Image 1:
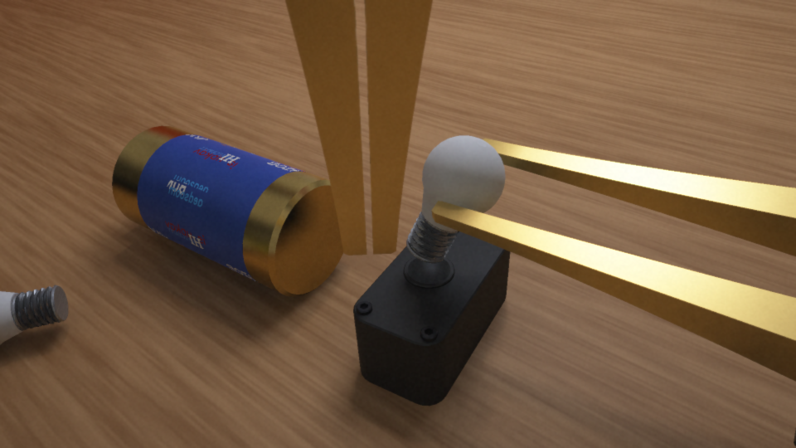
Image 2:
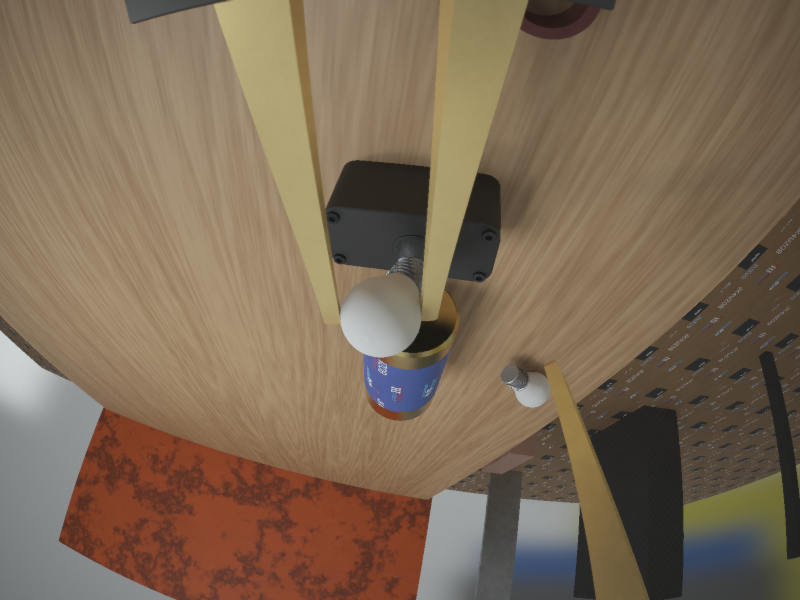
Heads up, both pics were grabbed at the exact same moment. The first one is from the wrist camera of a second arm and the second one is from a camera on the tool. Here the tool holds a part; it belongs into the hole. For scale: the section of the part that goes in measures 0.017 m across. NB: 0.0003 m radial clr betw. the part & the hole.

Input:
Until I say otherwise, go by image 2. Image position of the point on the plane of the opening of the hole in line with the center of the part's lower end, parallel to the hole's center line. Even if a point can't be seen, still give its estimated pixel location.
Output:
[416, 254]
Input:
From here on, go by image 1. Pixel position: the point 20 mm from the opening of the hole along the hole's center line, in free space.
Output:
[428, 229]
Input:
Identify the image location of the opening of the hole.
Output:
[428, 269]
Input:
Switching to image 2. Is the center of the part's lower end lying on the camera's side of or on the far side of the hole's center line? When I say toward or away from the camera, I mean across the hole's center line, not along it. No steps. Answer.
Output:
far side
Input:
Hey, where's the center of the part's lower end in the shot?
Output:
[412, 272]
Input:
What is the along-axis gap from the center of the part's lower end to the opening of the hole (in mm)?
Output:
10
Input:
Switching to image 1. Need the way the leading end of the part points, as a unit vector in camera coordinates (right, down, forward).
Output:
[-0.36, 0.76, 0.55]
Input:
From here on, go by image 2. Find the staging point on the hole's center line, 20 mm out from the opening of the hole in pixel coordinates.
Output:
[407, 288]
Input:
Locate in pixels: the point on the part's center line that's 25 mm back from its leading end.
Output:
[391, 301]
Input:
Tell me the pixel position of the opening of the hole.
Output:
[414, 252]
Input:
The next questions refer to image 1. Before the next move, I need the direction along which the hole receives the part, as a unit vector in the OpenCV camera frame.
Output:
[0.04, 0.81, 0.59]
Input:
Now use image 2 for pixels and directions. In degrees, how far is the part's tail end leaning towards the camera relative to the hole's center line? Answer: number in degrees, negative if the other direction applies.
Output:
19
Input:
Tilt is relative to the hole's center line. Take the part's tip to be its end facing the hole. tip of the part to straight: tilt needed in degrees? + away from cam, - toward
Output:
-19°
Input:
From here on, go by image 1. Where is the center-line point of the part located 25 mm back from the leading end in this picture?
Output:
[451, 200]
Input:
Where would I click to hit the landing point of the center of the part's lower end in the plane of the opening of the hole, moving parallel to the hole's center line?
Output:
[425, 269]
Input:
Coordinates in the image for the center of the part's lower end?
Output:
[424, 249]
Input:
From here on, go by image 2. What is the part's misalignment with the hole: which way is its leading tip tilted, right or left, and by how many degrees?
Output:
Right, 14 degrees
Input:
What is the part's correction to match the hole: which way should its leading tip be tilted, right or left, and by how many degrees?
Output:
Left, 14 degrees
